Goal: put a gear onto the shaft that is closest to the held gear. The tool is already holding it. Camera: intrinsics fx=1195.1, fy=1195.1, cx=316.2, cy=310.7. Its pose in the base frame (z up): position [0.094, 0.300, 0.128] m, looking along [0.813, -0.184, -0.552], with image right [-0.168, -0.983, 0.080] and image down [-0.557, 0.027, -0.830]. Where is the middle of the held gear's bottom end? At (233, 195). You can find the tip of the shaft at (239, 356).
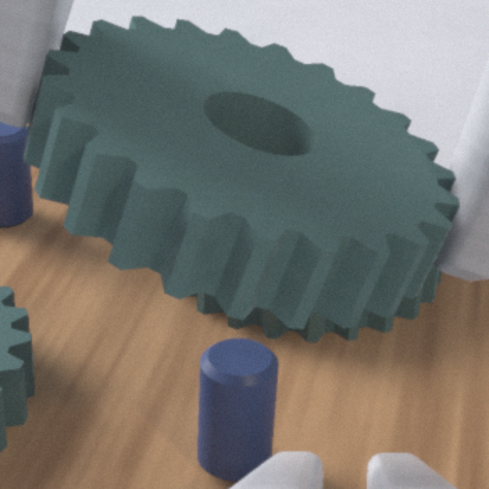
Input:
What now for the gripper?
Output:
Swing the gear's rear end 16° left, pivoting on its bottom. Shift the gear 2 mm right and 2 mm away from the camera. Then guide it straight on.
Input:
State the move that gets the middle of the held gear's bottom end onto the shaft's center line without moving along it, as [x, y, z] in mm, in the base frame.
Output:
[2.1, -2.3, 0.0]
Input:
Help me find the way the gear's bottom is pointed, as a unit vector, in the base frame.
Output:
[0.06, 0.26, -0.96]
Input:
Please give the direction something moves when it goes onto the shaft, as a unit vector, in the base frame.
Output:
[0.00, 0.00, -1.00]
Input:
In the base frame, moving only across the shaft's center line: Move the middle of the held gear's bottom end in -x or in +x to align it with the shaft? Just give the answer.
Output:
+x
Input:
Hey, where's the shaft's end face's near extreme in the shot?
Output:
(239, 375)
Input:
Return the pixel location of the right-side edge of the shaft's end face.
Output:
(271, 358)
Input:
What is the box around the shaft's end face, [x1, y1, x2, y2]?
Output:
[208, 338, 271, 375]
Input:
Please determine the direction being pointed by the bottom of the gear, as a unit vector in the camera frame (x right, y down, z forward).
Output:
[-0.34, 0.77, 0.53]
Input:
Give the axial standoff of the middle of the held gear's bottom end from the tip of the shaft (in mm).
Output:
27 mm
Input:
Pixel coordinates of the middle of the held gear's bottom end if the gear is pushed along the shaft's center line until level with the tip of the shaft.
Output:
(225, 365)
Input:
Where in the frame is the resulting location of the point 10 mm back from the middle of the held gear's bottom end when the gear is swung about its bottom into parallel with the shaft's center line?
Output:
(237, 123)
